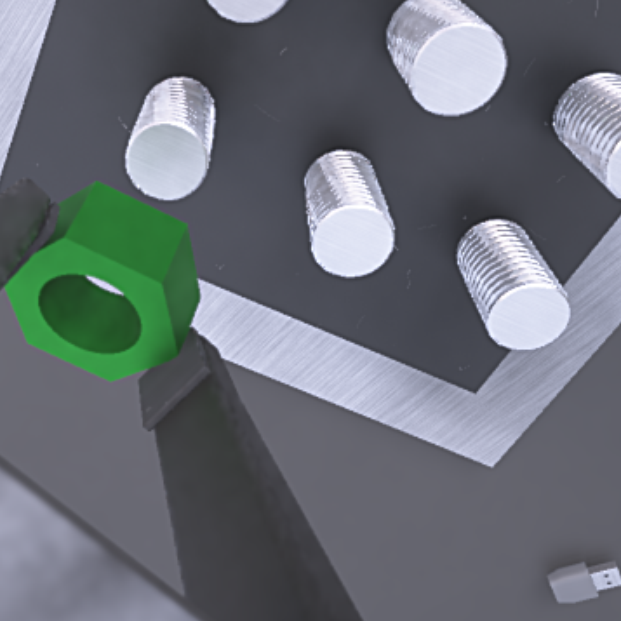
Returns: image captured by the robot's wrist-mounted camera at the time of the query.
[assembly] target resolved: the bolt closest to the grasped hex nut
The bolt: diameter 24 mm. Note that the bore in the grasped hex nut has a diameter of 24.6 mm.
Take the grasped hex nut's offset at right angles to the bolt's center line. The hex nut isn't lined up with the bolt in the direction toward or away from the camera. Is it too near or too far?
Too far

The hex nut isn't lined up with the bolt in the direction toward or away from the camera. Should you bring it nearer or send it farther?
Nearer

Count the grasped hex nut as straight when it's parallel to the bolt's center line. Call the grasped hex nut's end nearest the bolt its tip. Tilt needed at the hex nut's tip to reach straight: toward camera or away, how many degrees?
Away, 17°

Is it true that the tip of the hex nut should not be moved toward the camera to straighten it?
Yes

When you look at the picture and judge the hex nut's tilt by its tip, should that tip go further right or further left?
The tip should go further left.

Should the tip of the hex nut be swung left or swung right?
It should be swung left.

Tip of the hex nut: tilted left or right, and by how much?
Right by 7°

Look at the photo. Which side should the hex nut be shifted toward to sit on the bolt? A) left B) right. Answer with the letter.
B
